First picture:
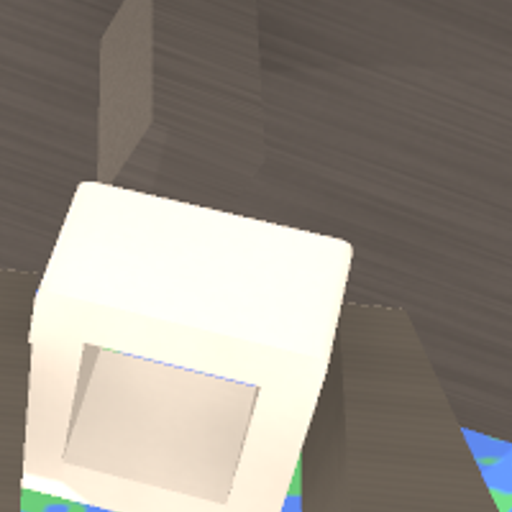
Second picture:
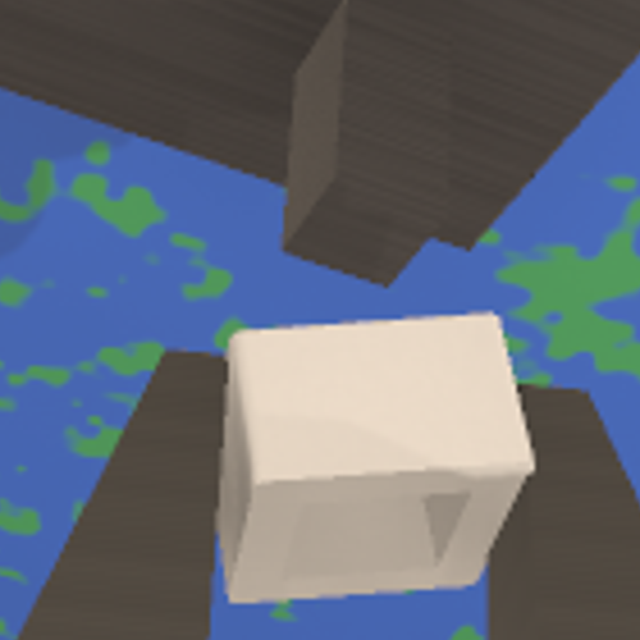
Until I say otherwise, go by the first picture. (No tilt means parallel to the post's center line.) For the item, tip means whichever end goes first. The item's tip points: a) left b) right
b
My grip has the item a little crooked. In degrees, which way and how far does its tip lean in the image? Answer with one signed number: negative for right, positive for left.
-12°
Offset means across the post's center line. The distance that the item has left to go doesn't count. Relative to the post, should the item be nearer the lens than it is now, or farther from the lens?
Farther
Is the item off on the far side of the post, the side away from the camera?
No
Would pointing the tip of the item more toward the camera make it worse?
No
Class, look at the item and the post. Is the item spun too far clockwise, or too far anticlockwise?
anticlockwise
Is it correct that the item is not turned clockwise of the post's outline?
Yes
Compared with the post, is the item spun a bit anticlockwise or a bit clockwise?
anticlockwise
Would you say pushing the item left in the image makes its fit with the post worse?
No
